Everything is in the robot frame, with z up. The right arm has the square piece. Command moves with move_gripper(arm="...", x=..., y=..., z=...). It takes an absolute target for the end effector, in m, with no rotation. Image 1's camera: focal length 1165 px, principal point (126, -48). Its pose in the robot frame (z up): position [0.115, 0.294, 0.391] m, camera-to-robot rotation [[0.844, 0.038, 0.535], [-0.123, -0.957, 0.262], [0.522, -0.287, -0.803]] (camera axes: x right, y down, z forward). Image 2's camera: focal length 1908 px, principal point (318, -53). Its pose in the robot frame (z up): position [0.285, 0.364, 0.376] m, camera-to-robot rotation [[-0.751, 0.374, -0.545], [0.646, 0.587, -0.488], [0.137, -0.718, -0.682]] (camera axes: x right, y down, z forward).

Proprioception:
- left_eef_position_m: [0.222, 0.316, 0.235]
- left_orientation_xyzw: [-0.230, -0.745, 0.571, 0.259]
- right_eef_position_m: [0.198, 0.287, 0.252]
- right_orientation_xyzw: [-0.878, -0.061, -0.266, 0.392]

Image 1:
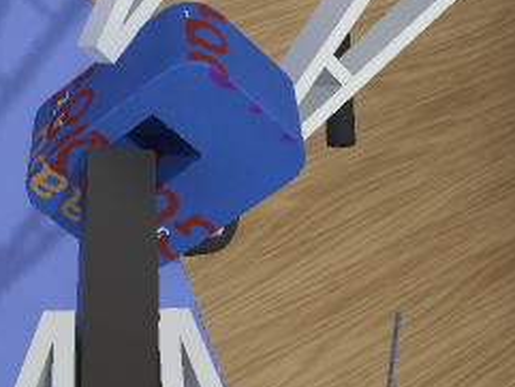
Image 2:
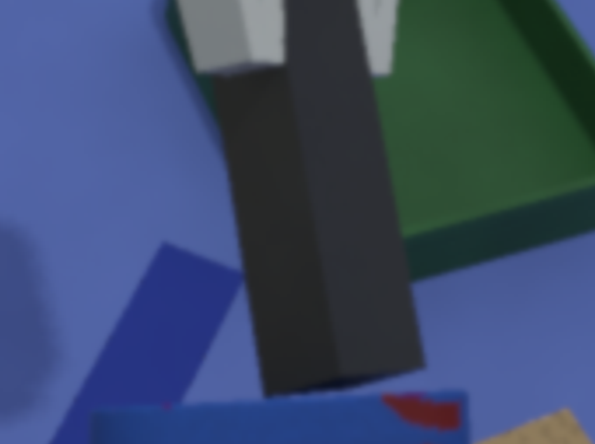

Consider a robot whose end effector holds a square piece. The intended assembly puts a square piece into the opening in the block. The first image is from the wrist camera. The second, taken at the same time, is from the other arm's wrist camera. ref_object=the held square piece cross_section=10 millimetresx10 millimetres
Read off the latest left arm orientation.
[-0.230, -0.745, 0.571, 0.259]
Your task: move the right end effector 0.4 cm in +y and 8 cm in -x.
move_gripper(arm="right", x=0.118, y=0.291, z=0.252)
